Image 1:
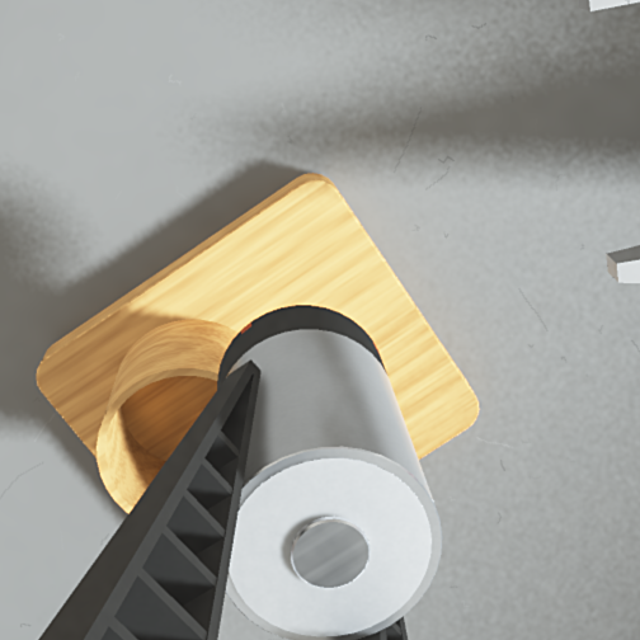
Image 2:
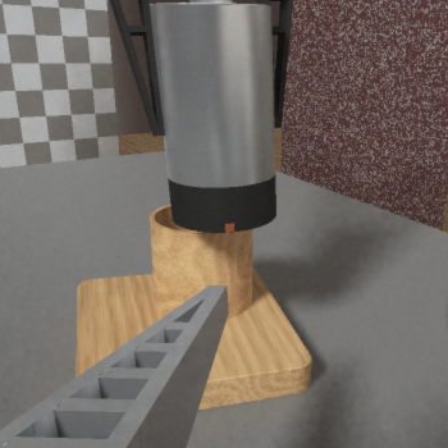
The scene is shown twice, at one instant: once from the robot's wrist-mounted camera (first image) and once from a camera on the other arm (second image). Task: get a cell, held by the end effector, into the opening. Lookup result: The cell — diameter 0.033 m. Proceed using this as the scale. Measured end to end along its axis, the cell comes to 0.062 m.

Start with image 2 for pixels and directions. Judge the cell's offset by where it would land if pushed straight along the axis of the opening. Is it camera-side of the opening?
Yes.
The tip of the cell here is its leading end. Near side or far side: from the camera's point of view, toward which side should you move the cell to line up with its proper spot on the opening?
Far side
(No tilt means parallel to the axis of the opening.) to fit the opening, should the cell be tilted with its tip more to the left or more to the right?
left
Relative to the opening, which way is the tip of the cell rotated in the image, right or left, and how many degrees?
Right, 3.1 degrees
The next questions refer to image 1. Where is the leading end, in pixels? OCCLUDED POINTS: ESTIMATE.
(301, 383)
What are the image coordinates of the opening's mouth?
(187, 452)
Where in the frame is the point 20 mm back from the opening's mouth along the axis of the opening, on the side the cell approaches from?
(183, 495)
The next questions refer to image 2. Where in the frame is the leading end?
(225, 216)
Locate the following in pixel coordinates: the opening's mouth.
(202, 216)
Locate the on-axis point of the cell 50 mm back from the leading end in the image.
(214, 47)
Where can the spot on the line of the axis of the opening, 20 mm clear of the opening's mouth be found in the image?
(201, 162)
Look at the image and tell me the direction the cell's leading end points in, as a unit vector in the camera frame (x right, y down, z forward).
[-0.01, 0.91, 0.42]
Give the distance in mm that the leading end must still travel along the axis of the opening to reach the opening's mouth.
9.8 mm
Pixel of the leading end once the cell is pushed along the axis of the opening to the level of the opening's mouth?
(225, 244)
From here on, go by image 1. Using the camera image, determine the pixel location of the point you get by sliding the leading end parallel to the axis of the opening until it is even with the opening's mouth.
(298, 366)
